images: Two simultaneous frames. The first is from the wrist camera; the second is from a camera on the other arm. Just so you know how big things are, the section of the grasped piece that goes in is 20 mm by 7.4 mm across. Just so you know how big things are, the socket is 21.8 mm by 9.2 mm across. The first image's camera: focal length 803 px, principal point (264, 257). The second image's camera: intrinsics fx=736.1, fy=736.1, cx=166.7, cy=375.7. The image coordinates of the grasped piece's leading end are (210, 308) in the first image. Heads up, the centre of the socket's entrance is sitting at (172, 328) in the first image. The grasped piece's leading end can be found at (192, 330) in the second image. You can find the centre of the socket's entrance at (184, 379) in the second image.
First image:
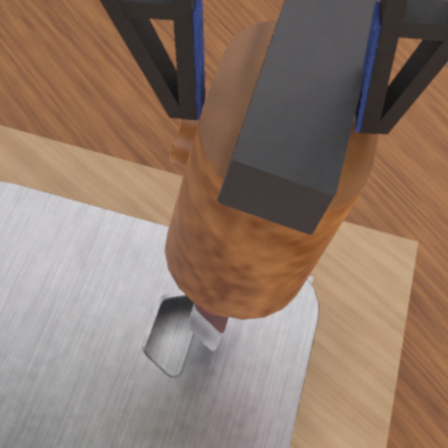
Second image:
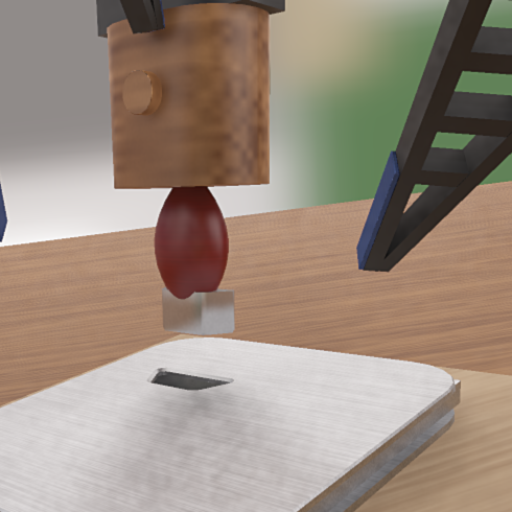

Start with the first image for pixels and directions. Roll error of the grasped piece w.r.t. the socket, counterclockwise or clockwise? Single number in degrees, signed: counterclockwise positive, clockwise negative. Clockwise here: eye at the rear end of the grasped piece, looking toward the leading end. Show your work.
Across its leading end, its midline runs from (194, 302) to (225, 313)
Matched to the socket, that would run from (194, 302) to (225, 313)
So it's rolled about 0°
So: 0
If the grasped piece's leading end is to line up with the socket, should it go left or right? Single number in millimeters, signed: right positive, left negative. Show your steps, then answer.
Leading end at (210, 308), socket at (172, 328)
Gap along the axis ≈ 9.6 mm
Pushed straight in, it lands at (206, 328)
Its miss has a component of 33.3 px right
Scale that way ≈ 4.42 px/mm
Offset = 33.3 / 4.42 = 7.5 mm
So: -7.5
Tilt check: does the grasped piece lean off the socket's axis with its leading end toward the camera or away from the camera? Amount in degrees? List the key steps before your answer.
Leading end at (210, 308)
50 mm back along its center line: (268, 174)
If it were straight, that would be at (236, 163)
The difference has a component of 4.9 px toward the camera
At about 4.71 px/mm, that's 4.9 / 4.71 = 1.0 mm
Its rear end leans asin(1.0 / 50) = 1° that way, so its leading end points away from the camera
So: 1 degree away
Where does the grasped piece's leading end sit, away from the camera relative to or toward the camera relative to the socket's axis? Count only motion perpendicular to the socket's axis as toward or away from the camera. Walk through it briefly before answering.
The first image: leading end at (210, 308), socket at (172, 328)
The second image: leading end at (192, 330), socket at (184, 379)
Let g be the gap along the axis, d the offset away from the first image's camera, and s the offset to the right in the first image
s ≈ 7.5 mm
In the first image it looks 5.1 mm out along the axis: 0.46 g + 0.89 d - 0.04 s = 5.1
In the second image it looks 11.3 mm out along the axis: 0.95 g + 0.17 d + 0.26 s = 11.3
Solving: g = 9.6 mm, d = 1.1 mm
So: Away
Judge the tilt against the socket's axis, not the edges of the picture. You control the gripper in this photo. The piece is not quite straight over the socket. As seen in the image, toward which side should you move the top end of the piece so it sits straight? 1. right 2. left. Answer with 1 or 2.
2
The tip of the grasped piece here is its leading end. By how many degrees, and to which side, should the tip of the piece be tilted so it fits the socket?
6° to the right
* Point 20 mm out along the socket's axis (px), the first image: (177, 283)
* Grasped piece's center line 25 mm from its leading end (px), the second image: (190, 222)
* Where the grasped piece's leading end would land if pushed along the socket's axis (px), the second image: (196, 369)
